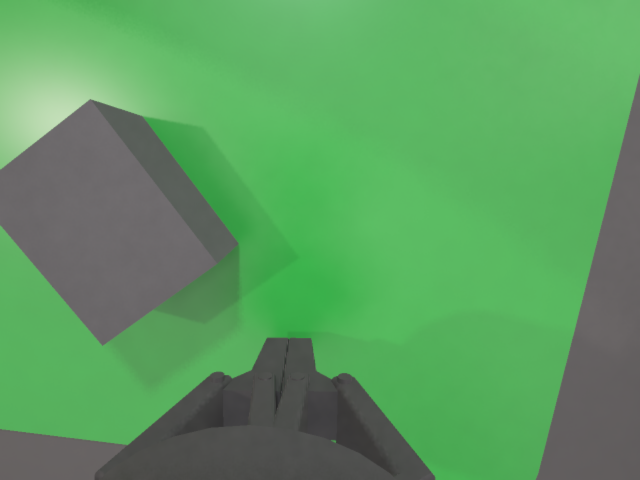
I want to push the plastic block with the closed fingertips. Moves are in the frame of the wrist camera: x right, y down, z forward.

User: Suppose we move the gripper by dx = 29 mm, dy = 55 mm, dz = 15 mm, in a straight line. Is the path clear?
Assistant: Yes

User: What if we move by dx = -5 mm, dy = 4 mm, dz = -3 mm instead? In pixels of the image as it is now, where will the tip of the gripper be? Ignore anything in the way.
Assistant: (276, 368)

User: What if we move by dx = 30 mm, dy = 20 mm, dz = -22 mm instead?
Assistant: (369, 429)

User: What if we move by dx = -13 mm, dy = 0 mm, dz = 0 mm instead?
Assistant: (256, 357)

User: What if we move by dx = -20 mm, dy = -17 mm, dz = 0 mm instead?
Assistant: (239, 316)
